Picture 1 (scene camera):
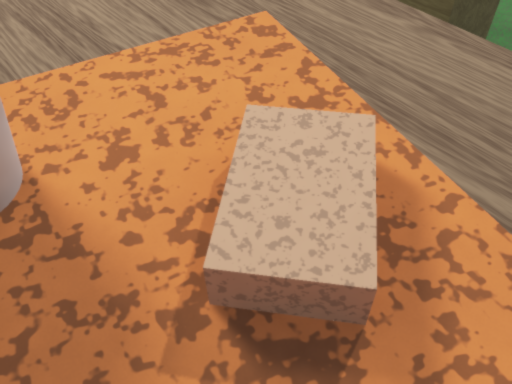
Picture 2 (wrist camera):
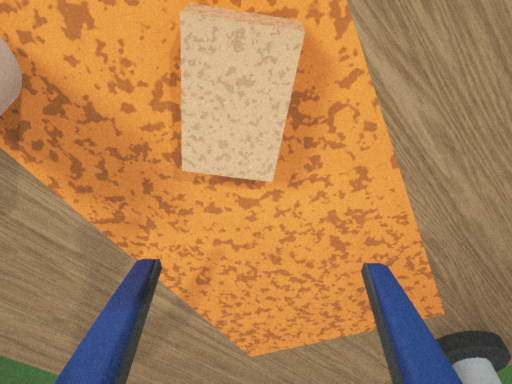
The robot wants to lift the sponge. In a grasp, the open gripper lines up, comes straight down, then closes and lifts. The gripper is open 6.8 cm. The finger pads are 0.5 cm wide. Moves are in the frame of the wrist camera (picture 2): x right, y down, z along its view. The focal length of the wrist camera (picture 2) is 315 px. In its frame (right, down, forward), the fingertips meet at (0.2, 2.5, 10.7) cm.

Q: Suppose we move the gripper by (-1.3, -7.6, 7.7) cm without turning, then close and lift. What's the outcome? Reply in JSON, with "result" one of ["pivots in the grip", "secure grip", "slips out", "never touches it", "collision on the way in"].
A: {"result": "secure grip"}

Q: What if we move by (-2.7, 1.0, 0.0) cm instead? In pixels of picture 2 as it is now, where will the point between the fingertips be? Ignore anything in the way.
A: (181, 293)

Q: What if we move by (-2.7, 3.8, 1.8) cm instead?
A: (192, 351)

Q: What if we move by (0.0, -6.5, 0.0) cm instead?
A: (261, 73)

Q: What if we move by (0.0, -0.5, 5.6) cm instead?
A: (259, 230)

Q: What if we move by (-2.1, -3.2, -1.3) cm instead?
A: (190, 166)

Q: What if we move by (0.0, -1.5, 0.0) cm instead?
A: (261, 219)

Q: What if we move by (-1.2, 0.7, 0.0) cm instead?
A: (225, 286)
